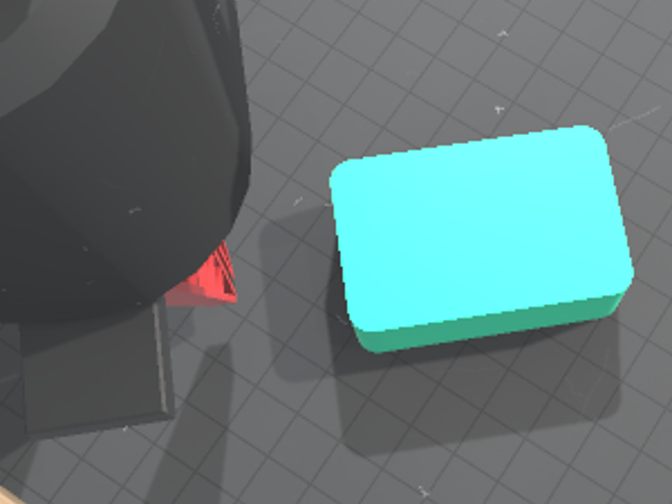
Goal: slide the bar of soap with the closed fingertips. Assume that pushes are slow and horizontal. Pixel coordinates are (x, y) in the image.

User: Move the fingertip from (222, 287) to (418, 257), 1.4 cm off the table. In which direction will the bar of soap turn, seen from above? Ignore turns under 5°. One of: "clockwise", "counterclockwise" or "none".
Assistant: none
